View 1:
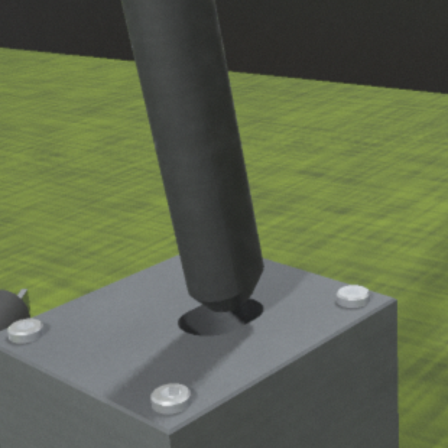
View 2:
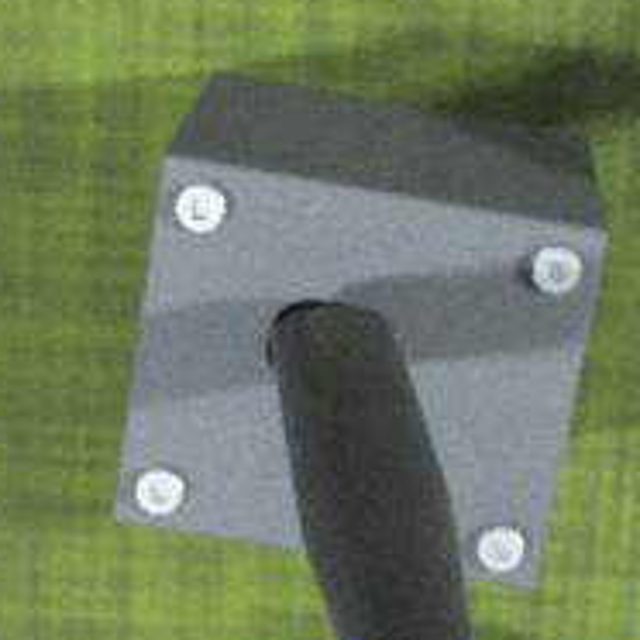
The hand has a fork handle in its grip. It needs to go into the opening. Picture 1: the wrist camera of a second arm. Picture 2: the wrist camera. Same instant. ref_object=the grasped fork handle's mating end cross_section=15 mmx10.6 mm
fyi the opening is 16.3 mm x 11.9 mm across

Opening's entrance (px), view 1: (221, 315)
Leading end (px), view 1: (230, 298)
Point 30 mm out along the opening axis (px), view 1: (207, 149)
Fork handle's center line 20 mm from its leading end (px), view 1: (208, 193)
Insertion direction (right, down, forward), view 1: [0.05, 0.94, 0.34]
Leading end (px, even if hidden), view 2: (332, 338)
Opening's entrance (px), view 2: (330, 348)
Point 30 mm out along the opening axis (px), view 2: (312, 431)
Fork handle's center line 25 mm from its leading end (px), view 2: (350, 411)
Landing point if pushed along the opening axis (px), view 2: (334, 328)
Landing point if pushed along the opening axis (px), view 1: (232, 319)
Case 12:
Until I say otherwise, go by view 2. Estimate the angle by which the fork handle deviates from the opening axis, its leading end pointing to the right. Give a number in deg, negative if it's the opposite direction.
-9
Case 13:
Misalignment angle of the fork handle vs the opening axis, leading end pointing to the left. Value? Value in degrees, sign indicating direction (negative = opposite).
9
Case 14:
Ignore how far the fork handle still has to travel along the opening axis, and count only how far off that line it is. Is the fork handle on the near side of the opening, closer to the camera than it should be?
Yes
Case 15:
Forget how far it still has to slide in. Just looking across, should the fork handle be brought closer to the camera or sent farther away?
farther away
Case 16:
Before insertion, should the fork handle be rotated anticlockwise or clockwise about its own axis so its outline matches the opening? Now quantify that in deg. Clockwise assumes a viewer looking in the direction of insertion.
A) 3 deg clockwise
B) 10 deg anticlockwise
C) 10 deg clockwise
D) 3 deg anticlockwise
C
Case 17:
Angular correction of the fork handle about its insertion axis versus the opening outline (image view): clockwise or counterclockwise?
clockwise
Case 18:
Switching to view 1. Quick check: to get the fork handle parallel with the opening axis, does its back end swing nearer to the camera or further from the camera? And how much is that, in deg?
6 deg further
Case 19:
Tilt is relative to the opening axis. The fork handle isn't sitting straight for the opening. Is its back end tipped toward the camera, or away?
Toward
